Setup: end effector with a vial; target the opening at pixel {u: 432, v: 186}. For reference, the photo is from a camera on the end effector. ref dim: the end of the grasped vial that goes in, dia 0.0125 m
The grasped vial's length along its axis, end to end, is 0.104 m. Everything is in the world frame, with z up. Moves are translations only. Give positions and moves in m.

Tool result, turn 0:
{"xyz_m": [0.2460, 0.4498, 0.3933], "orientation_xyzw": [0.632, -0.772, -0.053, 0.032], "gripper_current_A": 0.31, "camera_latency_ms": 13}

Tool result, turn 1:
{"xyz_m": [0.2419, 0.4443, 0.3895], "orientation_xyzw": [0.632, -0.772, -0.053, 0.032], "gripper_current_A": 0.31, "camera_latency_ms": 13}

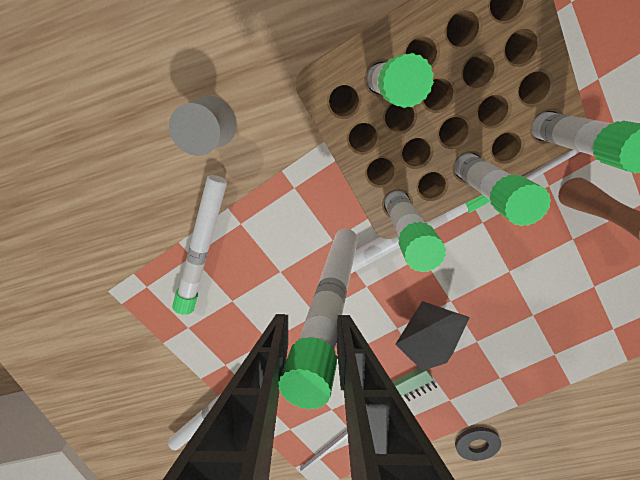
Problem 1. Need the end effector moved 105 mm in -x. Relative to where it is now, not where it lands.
[-0.1050, 0.0000, 0.0000]
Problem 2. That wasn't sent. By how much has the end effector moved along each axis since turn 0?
[-0.0041, -0.0055, -0.0038]
